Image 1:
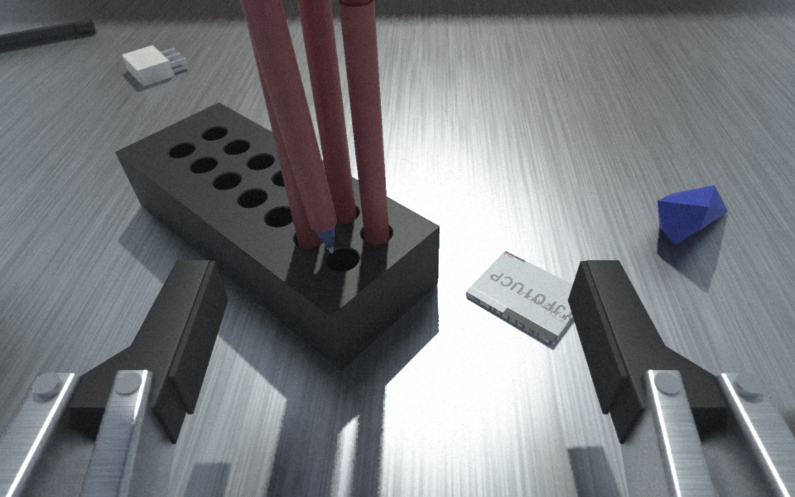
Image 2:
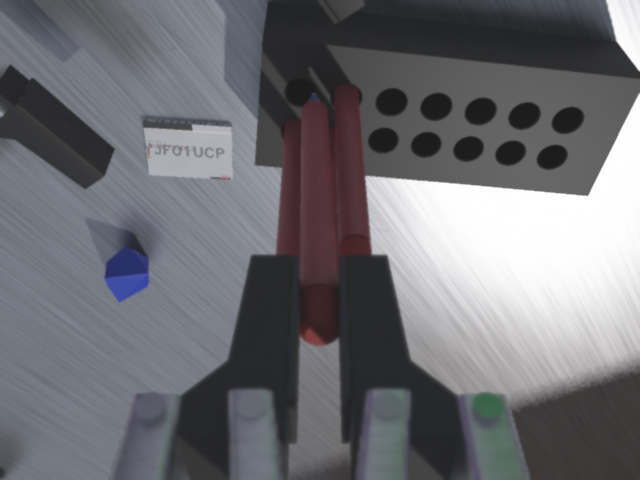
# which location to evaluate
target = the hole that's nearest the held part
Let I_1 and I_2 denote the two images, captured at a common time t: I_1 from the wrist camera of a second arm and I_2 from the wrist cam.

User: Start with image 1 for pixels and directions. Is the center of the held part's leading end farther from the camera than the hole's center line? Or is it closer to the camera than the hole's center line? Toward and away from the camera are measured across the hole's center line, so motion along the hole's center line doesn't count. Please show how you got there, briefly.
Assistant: Image 1: leading end at (331, 252), hole at (342, 258)
Image 2: leading end at (313, 93), hole at (300, 93)
Let g be the gap along the axis, d the offset away from image 1's camera, and s the offset to the right in image 1
s ≈ -2.7 mm
In image 1 it looks 2.4 mm out along the axis: 0.7 g + 0.71 d + 0.01 s = 2.4
In image 2 it looks 4.2 mm across the axis (right is positive): 0.77 d - 0.64 s = 4.2
Solving: g = 0.2 mm, d = 3.2 mm
Answer: farther
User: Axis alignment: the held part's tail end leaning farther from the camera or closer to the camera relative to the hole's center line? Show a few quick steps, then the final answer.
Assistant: If it were straight, the held part would be seen about 45° from end-on
It's seen about 43° from end-on
Its tail end leans 45 - 43 = 2° closer to the camera, so its leading end points farther from the camera
Answer: closer
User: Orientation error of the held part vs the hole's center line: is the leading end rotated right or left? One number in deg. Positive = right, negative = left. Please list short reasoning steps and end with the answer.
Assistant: Leading end at (331, 252)
50 mm back along its center line: (290, 103)
If it were straight, that would be at (304, 96)
The difference has a component of 15.5 px left
At about 4.53 px/mm, that's 15.5 / 4.53 = 3.4 mm
Its tail end leans asin(3.4 / 50) = 4° that way, so its leading end points right
Answer: 4
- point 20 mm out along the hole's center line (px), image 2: (299, 128)
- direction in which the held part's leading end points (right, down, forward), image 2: [-0.02, -0.61, 0.79]
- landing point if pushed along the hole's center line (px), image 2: (313, 93)
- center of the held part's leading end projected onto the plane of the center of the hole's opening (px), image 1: (332, 252)
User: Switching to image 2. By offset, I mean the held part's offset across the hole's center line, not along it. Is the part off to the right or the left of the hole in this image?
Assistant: The right
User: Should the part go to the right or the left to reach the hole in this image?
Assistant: The left
